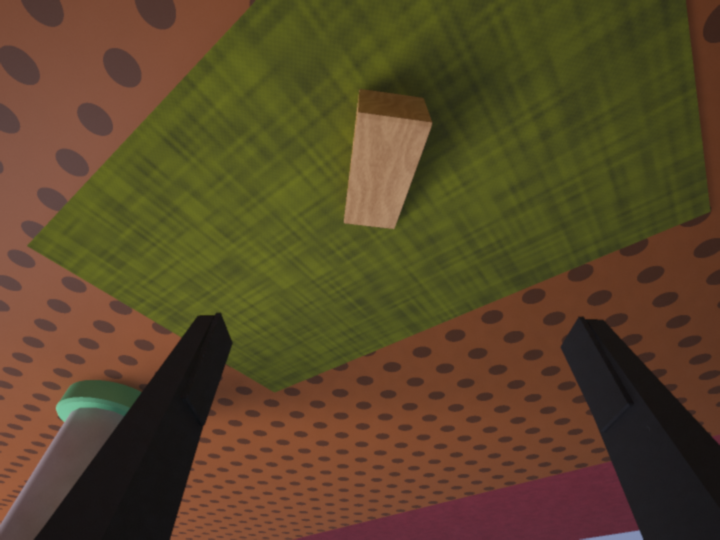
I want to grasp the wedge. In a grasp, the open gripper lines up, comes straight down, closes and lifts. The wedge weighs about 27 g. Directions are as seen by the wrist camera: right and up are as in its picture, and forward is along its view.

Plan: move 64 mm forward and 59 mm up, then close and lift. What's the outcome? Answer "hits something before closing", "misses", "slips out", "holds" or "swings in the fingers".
misses

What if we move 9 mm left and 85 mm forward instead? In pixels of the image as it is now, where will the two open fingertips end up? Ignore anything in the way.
(267, 303) and (462, 305)

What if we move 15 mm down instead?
(227, 375) and (568, 379)
